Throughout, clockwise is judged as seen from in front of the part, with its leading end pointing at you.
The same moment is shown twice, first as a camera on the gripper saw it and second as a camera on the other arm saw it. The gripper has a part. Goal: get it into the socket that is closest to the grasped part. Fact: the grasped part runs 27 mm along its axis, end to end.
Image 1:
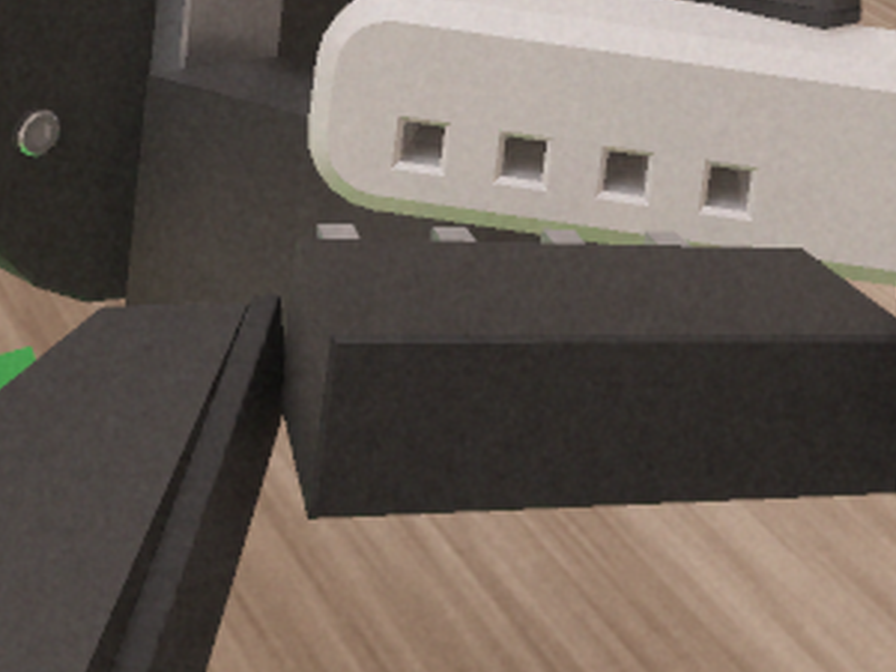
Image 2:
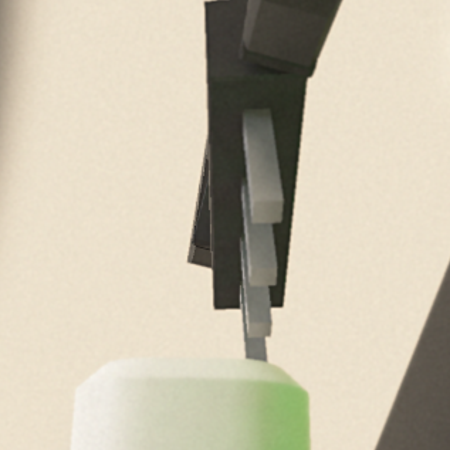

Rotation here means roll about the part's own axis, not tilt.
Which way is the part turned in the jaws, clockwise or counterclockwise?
counterclockwise
